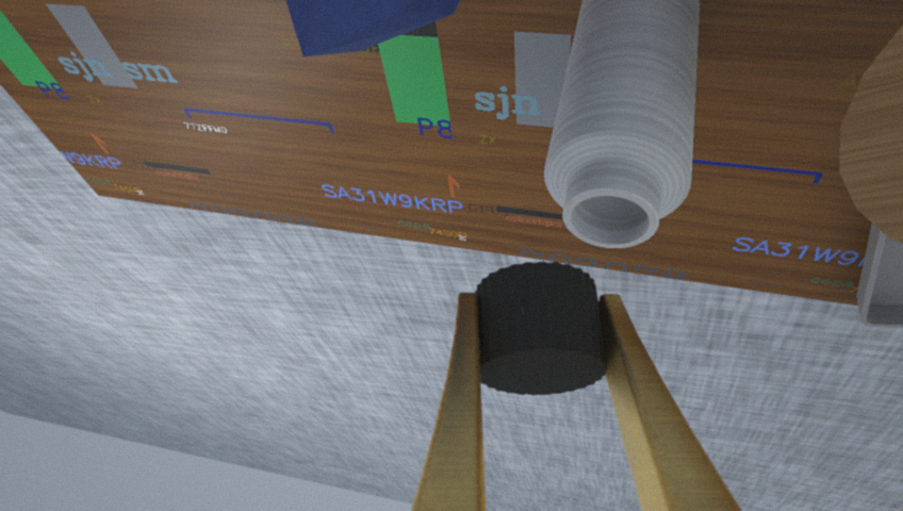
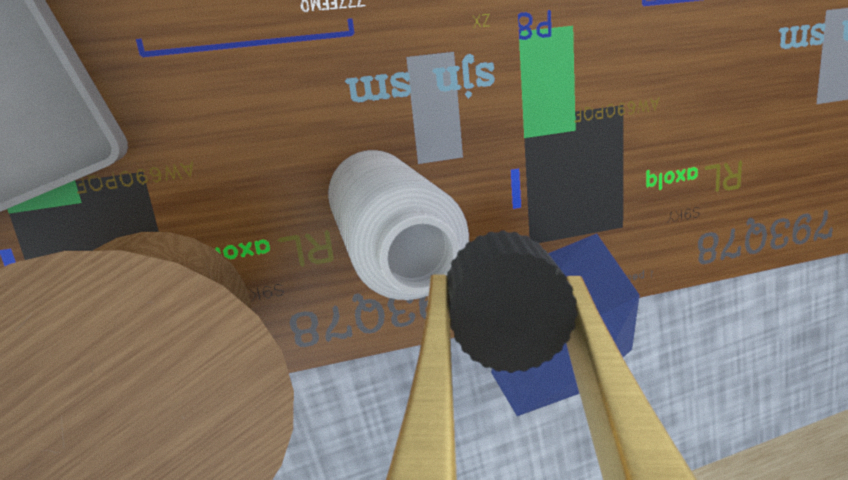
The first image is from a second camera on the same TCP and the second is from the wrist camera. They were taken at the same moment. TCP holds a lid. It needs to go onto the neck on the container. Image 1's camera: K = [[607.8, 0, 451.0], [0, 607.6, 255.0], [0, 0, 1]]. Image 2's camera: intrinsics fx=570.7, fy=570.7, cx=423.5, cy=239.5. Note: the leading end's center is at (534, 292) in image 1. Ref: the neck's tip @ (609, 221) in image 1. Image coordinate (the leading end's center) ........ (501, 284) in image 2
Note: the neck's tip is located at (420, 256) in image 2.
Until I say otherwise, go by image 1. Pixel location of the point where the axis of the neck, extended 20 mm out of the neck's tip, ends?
(600, 284)
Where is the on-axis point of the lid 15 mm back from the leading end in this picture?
(539, 349)
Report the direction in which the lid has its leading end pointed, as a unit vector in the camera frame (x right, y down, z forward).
[0.01, -0.85, 0.52]
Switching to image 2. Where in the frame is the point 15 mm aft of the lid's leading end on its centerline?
(509, 305)
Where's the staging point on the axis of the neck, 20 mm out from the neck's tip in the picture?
(438, 279)
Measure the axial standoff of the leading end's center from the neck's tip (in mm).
26.3 mm
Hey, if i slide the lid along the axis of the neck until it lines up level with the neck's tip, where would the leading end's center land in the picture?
(469, 254)
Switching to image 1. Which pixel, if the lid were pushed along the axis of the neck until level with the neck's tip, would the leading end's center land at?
(552, 208)
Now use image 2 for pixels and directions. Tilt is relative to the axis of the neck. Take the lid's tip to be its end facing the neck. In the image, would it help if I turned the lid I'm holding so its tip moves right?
No
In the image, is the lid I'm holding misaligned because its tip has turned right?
Yes
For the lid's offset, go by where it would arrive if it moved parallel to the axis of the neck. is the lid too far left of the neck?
no
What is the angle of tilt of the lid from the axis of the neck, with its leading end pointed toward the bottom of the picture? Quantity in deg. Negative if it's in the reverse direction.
2
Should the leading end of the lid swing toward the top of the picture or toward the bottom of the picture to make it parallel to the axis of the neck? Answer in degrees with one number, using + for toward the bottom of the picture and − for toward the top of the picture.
-2
